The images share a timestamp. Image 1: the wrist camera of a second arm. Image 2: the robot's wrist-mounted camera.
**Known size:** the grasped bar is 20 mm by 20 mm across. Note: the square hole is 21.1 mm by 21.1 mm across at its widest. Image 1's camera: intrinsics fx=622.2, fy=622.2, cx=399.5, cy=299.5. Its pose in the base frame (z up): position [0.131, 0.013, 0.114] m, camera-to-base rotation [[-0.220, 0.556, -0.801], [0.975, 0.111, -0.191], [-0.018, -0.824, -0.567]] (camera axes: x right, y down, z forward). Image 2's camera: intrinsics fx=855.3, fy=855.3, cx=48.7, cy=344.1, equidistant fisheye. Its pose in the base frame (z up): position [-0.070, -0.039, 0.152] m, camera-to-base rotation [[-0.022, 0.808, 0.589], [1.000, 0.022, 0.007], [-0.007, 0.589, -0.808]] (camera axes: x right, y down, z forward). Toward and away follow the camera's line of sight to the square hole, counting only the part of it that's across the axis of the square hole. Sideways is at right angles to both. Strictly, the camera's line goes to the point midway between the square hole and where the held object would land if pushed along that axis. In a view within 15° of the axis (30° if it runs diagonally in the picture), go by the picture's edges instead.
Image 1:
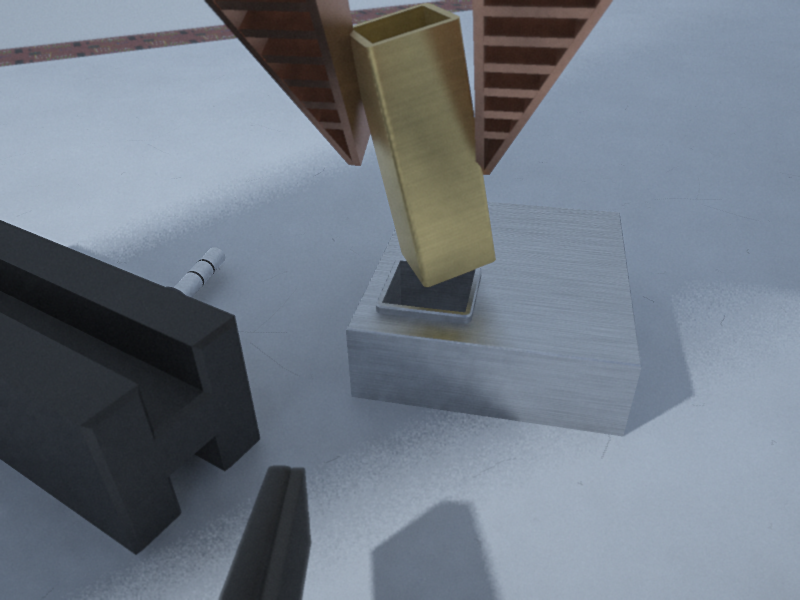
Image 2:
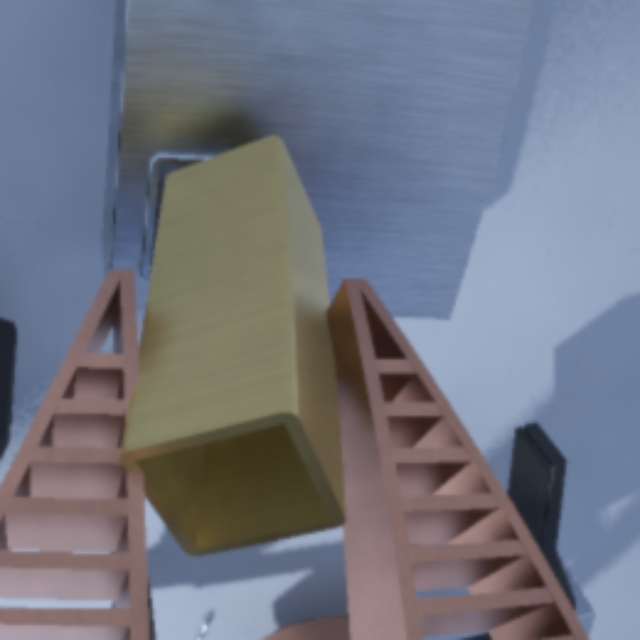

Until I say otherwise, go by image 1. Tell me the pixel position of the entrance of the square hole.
(430, 284)

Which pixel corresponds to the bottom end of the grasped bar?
(446, 255)

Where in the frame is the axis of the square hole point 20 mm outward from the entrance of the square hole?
(431, 215)

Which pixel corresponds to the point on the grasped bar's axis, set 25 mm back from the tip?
(429, 170)

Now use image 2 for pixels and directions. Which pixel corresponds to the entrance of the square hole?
(215, 223)

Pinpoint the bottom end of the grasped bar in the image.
(244, 205)

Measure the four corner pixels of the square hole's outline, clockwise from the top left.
(159, 163), (285, 170), (266, 278), (149, 274)

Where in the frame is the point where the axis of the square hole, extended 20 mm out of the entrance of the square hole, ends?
(236, 286)

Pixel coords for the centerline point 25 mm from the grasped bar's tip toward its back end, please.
(243, 300)

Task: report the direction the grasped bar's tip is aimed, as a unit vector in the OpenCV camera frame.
[0.19, -0.65, 0.73]

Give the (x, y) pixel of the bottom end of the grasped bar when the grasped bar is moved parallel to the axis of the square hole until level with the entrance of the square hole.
(238, 190)

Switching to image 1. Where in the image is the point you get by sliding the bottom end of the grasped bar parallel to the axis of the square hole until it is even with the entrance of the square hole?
(446, 273)

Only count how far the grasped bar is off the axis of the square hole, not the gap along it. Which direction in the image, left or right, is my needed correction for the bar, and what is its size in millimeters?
Left, 4.1 mm

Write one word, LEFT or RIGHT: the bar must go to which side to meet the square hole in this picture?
LEFT

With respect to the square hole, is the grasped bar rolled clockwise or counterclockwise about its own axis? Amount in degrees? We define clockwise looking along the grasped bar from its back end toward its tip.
31.0° counterclockwise

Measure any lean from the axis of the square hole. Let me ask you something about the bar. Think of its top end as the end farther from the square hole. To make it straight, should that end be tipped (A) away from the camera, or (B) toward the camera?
A

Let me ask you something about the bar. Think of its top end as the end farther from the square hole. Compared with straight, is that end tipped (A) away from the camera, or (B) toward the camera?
B

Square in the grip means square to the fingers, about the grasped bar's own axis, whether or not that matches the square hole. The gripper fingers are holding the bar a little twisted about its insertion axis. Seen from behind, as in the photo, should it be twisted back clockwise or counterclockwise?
Clockwise

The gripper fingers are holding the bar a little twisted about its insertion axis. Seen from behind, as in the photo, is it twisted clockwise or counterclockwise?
Counterclockwise

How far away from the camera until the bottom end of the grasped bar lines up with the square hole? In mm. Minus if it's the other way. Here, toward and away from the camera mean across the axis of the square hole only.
-5.8

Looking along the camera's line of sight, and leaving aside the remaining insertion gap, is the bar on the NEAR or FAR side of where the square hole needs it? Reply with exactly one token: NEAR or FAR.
FAR

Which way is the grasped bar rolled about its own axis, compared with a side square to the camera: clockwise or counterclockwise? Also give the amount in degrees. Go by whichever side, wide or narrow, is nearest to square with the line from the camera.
15.6° counterclockwise

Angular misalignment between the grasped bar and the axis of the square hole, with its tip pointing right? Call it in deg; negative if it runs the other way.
+11.1

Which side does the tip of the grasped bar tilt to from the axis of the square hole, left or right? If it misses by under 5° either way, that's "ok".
Right

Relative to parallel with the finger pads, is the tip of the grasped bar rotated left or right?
Right
